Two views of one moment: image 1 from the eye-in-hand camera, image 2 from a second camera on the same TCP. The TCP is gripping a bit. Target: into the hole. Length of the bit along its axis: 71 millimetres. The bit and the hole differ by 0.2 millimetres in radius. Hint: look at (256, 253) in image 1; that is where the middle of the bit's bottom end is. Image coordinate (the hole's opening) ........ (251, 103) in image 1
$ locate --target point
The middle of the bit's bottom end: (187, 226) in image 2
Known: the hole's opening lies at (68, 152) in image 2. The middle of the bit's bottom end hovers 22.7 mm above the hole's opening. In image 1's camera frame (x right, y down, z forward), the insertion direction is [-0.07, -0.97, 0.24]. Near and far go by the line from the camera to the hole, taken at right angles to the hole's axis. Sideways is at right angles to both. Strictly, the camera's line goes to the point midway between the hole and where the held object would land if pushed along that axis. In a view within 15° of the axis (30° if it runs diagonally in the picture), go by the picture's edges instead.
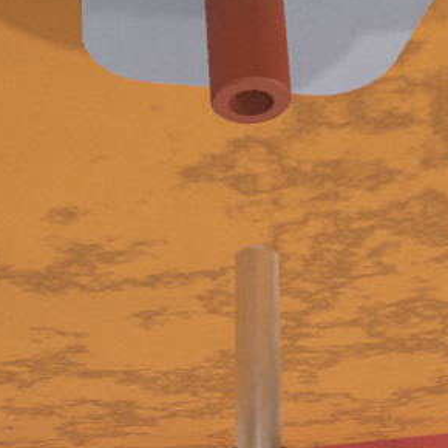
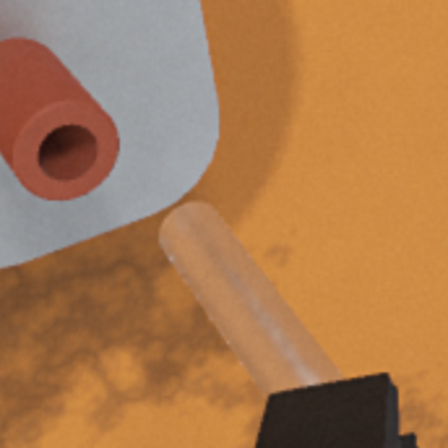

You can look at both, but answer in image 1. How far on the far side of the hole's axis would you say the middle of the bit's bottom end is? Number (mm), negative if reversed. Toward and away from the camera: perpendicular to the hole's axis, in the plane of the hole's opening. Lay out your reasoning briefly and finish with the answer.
Image 1: leading end at (256, 253), hole at (251, 103)
Image 2: leading end at (187, 226), hole at (68, 152)
Let g be the gap along the axis, d the offset away from image 1's camera, and s the offset to the right in image 1
s ≈ -0.8 mm
In image 1 it looks 21.8 mm out along the axis: 0.84 g + 0.54 d = 21.8
In image 2 it looks 4.8 mm across the axis (right is positive): 0.99 d + 0.11 s = 4.8
Solving: g = 22.8 mm, d = 4.9 mm
Answer: 4.9
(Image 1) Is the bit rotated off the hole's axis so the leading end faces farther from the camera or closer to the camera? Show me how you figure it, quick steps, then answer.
If it were straight, the bit would be seen about 68° from end-on
It's seen about 65° from end-on
Its rear end leans 68 - 65 = 3° closer to the camera, so its leading end points farther from the camera
Answer: farther
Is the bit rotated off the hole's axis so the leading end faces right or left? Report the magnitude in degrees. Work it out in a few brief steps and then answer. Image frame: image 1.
Leading end at (256, 253)
20 mm back along its center line: (258, 378)
If it were straight, that would be at (265, 379)
The difference has a component of 7.3 px left
At about 6.82 px/mm, that's 7.3 / 6.82 = 1.1 mm
Its rear end leans asin(1.1 / 20) = 3° that way, so its leading end points right
Answer: 3° right
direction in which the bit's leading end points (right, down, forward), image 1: [-0.01, -0.96, 0.28]
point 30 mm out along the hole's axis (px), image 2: (171, 283)
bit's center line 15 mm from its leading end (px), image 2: (247, 309)
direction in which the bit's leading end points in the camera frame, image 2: [-0.47, -0.54, 0.70]
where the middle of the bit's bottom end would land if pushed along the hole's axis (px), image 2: (108, 135)
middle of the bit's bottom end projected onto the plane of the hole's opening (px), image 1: (247, 121)
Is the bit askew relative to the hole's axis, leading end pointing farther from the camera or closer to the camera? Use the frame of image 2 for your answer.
closer
